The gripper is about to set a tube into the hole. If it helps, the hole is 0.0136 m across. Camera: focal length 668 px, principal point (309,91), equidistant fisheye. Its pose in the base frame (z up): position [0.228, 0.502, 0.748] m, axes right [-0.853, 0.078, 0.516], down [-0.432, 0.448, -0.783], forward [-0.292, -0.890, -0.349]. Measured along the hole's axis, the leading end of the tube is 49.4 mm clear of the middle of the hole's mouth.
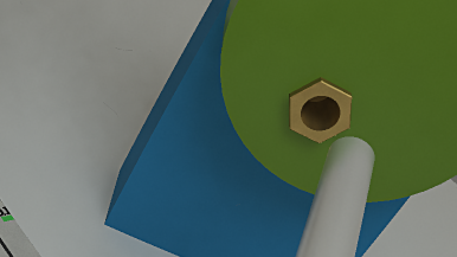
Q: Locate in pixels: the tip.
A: (351,156)

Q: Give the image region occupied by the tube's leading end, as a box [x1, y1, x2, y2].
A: [328, 136, 374, 175]

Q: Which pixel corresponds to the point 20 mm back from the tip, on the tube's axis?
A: (339,202)

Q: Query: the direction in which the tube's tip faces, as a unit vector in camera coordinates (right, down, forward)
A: [0.20, -0.49, 0.85]

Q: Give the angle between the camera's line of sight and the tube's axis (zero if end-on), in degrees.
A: 36

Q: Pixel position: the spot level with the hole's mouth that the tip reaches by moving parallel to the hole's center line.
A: (331,77)

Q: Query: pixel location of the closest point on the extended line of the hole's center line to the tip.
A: (337,198)

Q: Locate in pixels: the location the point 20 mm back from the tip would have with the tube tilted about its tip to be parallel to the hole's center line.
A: (362,200)

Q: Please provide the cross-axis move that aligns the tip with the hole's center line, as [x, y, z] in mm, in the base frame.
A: [-4.0, 0.0, -13.5]

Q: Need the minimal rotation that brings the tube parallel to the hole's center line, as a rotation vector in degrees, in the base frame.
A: [11, 0, 12]

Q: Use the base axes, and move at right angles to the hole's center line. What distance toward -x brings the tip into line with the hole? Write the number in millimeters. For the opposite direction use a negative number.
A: 4.0

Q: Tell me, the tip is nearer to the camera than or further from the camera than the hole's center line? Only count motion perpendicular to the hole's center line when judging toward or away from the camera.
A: Nearer

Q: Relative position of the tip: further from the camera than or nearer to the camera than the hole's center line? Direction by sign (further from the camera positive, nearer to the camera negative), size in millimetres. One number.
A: -12.6

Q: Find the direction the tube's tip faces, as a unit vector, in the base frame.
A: [-0.21, -0.96, 0.18]

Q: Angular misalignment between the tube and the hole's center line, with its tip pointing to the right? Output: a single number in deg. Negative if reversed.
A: 16

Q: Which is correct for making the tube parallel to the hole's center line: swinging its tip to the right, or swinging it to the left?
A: Left
